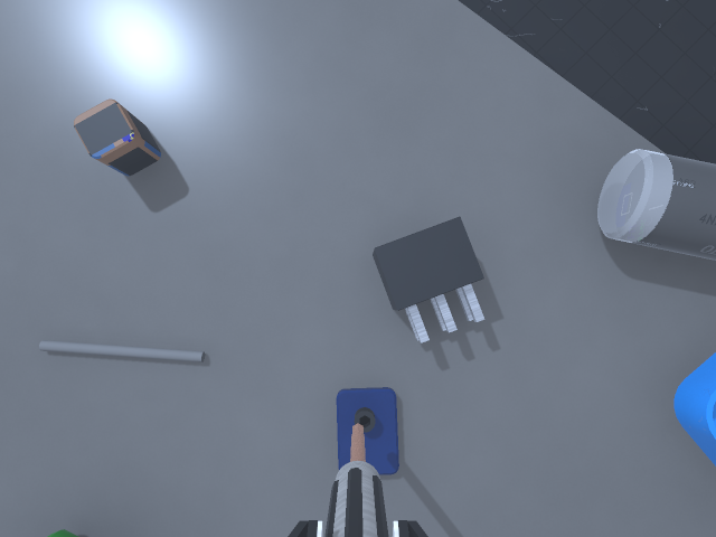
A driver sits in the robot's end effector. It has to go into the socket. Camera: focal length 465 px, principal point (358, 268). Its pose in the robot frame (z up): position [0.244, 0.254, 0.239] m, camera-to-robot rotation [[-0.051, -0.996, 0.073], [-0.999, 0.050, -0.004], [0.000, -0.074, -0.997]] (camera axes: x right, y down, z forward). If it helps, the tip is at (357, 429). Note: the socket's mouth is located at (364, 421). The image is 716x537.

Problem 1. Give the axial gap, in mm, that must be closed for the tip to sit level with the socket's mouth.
Hard to tell when looking along the axis: roughly 11 to 33 mm. A side view would settle it.
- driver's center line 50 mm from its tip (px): (357, 479)
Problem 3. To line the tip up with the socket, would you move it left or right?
right
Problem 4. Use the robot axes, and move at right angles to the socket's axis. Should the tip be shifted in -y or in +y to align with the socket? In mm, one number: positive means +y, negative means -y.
-3
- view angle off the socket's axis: 14 deg
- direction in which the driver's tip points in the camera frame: [0.00, 0.07, 1.00]
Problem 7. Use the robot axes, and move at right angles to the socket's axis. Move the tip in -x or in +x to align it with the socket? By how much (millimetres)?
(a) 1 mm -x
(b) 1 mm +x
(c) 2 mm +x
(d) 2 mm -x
d
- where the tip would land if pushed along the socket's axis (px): (357, 417)
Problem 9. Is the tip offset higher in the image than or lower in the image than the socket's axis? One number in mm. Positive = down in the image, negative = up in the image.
-2
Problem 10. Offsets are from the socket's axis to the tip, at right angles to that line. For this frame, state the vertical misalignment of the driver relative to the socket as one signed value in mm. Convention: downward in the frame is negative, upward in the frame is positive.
+2 mm
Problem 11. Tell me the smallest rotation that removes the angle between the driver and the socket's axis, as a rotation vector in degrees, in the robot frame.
[0, 0, 0]
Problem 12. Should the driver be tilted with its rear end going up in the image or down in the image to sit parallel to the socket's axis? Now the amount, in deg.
0 deg
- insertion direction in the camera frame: [0.00, 0.07, 1.00]
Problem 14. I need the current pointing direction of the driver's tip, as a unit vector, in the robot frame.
[0.00, 0.00, -1.00]
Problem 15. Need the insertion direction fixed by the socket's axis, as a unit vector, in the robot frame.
[0.00, 0.00, -1.00]
